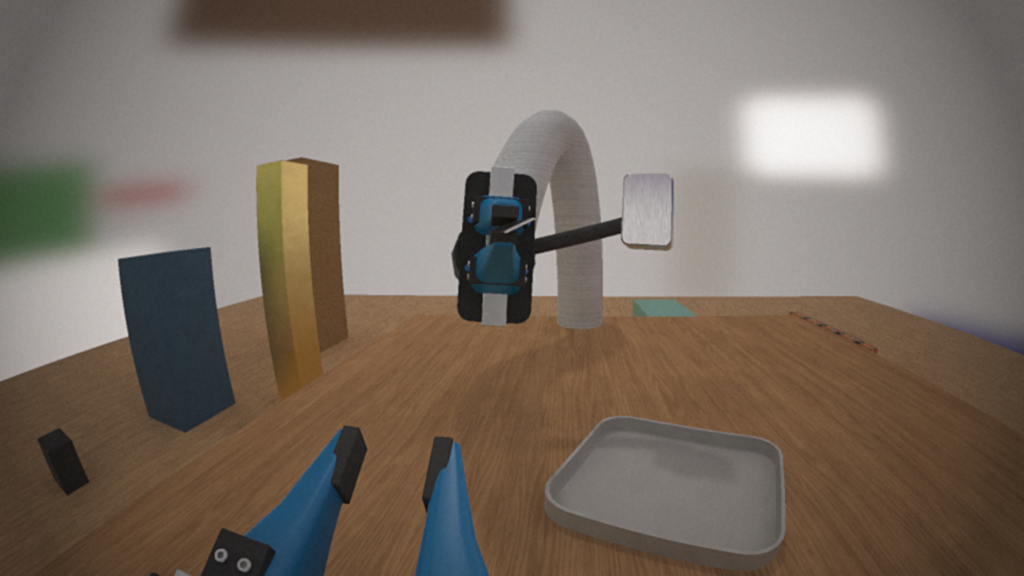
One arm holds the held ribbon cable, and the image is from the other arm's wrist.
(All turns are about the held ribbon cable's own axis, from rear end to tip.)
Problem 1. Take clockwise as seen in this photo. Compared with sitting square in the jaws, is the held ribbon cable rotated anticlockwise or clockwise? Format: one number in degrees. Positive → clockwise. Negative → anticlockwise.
-30
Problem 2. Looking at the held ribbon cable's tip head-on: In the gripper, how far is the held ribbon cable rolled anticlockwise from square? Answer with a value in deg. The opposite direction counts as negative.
30
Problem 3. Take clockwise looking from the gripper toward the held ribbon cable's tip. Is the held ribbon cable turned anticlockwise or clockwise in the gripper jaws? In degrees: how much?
30° clockwise
